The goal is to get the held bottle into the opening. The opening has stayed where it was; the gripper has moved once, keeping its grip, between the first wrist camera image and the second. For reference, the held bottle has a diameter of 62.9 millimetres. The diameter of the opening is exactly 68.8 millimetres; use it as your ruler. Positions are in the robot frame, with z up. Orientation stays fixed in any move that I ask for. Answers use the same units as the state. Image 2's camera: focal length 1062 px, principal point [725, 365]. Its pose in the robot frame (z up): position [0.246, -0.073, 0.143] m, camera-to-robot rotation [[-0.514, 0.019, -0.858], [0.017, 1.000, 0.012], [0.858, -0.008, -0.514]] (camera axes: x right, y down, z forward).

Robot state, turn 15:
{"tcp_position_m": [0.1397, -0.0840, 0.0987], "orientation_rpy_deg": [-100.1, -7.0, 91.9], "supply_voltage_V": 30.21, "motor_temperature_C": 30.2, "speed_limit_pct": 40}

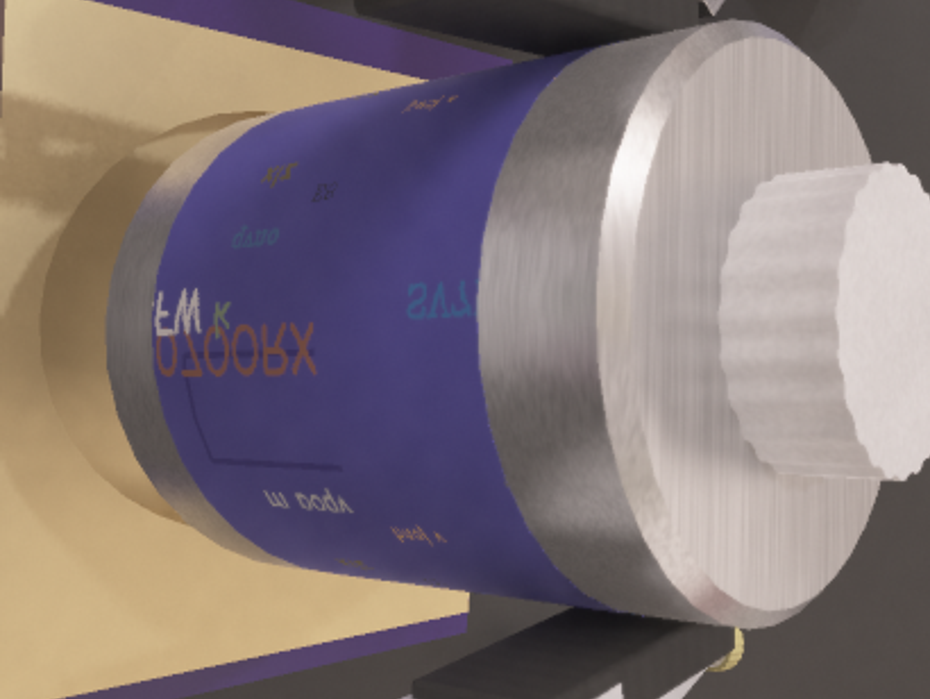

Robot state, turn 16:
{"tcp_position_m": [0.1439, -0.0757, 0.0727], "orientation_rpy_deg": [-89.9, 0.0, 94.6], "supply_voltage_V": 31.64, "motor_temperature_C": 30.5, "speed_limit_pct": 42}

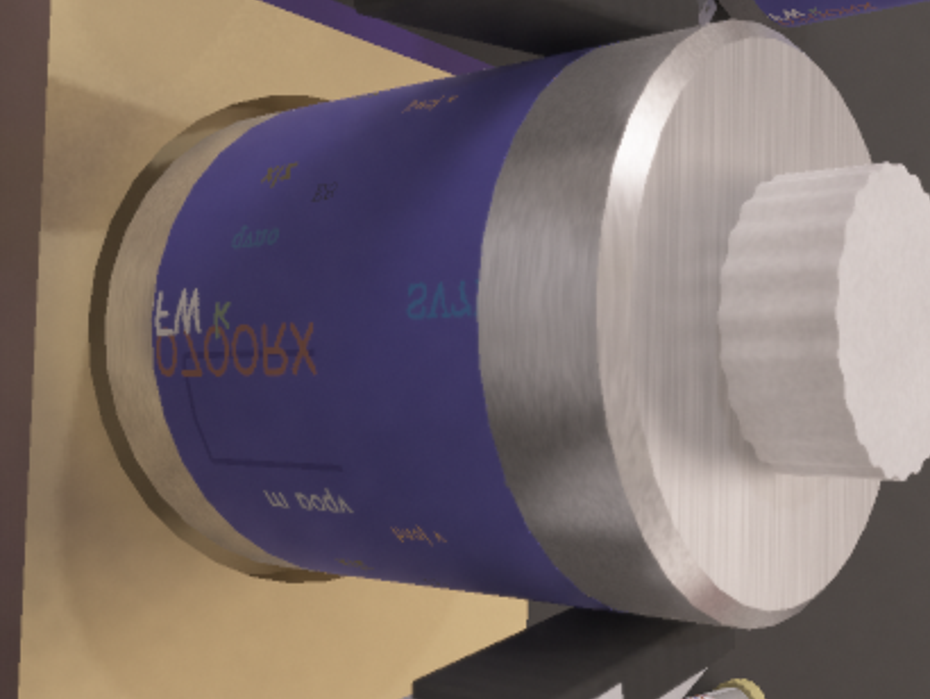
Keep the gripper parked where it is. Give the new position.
[0.1439, -0.0757, 0.0727]
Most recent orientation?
[-89.9, 0.0, 94.6]
